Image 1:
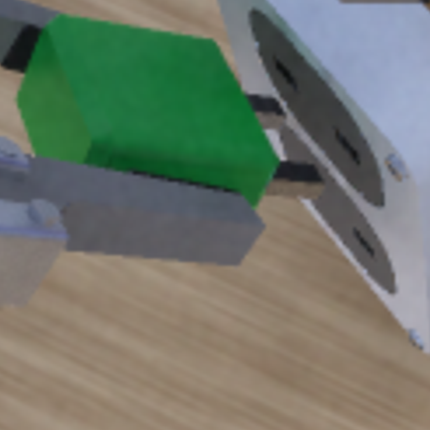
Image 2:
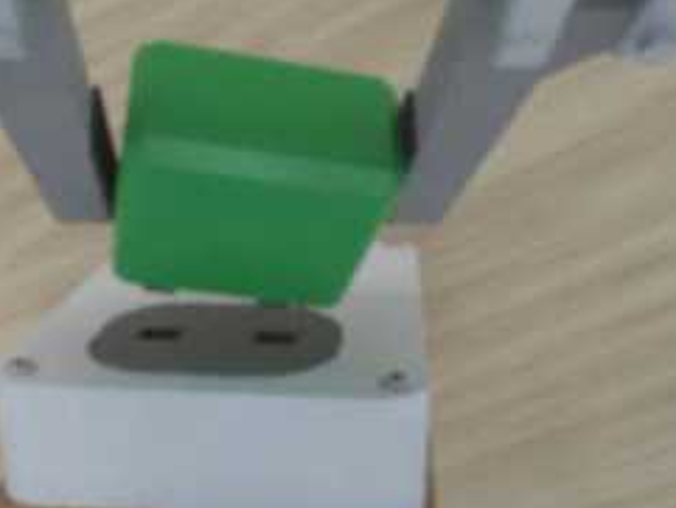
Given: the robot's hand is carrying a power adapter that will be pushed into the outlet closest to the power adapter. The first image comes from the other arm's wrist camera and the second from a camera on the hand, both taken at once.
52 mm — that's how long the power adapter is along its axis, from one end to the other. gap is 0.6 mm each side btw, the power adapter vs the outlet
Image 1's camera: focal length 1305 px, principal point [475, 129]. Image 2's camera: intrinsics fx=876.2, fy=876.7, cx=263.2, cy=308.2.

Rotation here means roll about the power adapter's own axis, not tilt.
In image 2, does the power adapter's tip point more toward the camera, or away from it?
Away

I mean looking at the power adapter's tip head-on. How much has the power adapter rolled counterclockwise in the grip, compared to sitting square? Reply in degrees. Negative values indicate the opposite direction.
3

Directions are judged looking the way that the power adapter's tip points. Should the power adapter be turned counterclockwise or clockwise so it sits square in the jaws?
Counterclockwise

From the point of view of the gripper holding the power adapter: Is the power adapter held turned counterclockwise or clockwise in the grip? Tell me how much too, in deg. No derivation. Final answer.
Clockwise, 3°
